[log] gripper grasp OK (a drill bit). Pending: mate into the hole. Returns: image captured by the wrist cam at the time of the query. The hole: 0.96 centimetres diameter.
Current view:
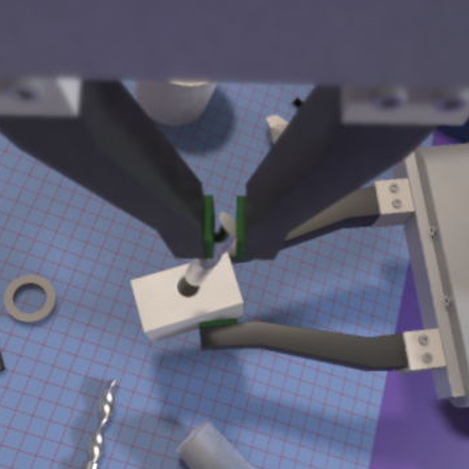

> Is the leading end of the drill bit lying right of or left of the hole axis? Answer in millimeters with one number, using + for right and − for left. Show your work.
Leading end at (195, 275), hole at (188, 285)
Gap along the axis ≈ 26.5 mm
Pushed straight in, it lands at (199, 290)
Its miss has a component of 11.7 px right
Scale that way ≈ 2.33 px/mm
Offset = 11.7 / 2.33 = 5.0 mm
Final answer: 5.0
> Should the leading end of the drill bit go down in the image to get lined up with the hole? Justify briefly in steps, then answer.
Leading end at (195, 275), hole at (188, 285)
Gap along the axis ≈ 26.5 mm
Pushed straight in, it lands at (199, 290)
Its miss has a component of 4.9 px down in the image
Scale that way ≈ 2.27 px/mm
Offset = 4.9 / 2.27 = 2.2 mm
Final answer: no
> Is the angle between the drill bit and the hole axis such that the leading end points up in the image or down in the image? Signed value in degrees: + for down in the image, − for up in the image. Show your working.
Leading end at (195, 275)
50 mm back along its center line: (215, 245)
If it were straight, that would be at (184, 236)
The difference has a component of 7.3 px down in the image
At about 3.09 px/mm, that's 7.3 / 3.09 = 2.4 mm
Its rear end leans asin(2.4 / 50) = 3° that way, so its leading end points up in the image
Final answer: -3
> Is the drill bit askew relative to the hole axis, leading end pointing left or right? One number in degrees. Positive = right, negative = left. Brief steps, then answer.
Leading end at (195, 275)
50 mm back along its center line: (215, 245)
If it were straight, that would be at (184, 236)
The difference has a component of 31.2 px right
At about 3.24 px/mm, that's 31.2 / 3.24 = 9.6 mm
Its rear end leans asin(9.6 / 50) = 11° that way, so its leading end points left
Final answer: -11
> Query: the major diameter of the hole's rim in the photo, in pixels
22 px
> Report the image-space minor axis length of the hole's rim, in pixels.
21 px
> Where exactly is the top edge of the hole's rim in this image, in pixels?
(188, 275)
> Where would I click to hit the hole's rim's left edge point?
(176, 285)
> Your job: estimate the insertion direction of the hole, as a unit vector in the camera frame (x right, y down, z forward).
[-0.03, 0.27, 0.96]
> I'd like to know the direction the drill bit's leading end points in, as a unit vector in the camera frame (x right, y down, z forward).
[-0.22, 0.21, 0.95]
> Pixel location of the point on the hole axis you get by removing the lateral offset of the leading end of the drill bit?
(182, 270)
